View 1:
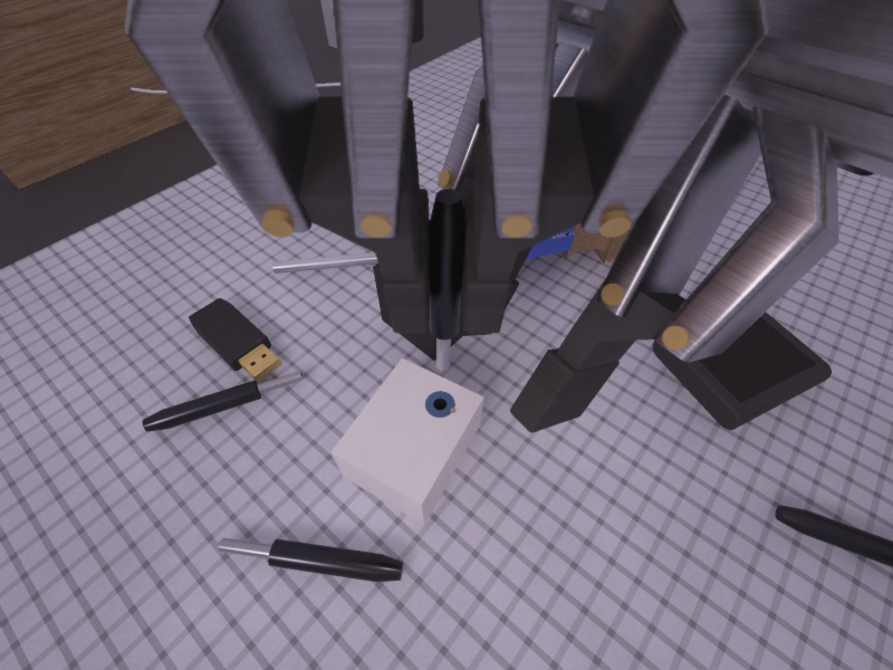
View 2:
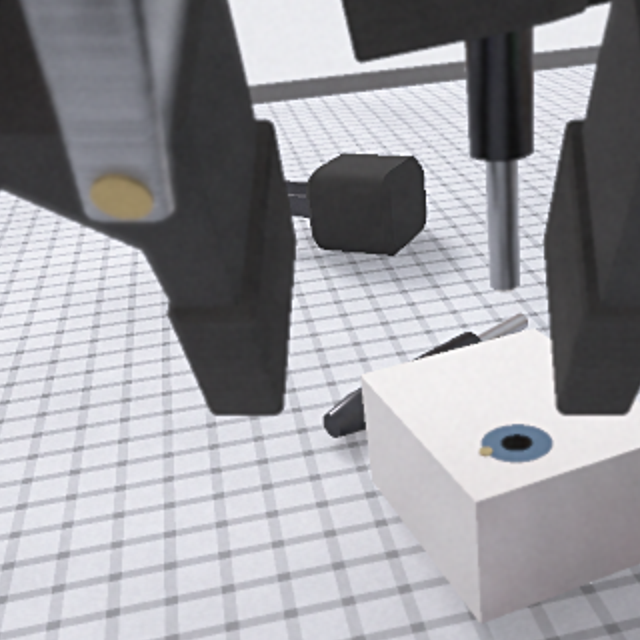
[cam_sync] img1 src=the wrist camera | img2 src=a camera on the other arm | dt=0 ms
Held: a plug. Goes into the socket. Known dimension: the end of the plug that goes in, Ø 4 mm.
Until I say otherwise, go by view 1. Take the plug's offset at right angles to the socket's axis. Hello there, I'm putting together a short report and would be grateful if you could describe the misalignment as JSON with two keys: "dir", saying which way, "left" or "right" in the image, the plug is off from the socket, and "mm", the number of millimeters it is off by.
{"dir": "right", "mm": 1.1}
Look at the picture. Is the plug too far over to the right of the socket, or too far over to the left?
right
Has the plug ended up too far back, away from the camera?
No
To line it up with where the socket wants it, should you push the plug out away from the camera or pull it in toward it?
Push out
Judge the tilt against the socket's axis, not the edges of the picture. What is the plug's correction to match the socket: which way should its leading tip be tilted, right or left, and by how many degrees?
Right, 2 degrees
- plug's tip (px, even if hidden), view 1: [442, 366]
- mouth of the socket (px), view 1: [440, 404]
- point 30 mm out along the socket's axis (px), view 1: [438, 353]
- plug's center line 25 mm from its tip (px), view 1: [444, 311]
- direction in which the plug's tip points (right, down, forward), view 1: [-0.03, 0.62, 0.78]
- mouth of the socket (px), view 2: [516, 443]
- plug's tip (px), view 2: [505, 288]
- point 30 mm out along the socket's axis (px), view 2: [513, 246]
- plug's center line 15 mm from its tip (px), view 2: [502, 176]
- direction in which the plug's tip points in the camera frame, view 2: [0.07, 0.84, 0.53]
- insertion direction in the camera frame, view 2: [0.07, 0.86, 0.51]
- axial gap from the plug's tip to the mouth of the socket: 24.5 mm
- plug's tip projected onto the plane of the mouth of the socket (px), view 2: [508, 445]
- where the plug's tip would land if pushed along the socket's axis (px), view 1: [443, 406]
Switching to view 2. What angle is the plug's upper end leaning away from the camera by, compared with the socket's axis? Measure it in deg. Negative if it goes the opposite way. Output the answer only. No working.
-2
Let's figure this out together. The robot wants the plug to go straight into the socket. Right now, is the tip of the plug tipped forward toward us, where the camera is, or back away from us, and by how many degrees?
Back away from us, 2 degrees.
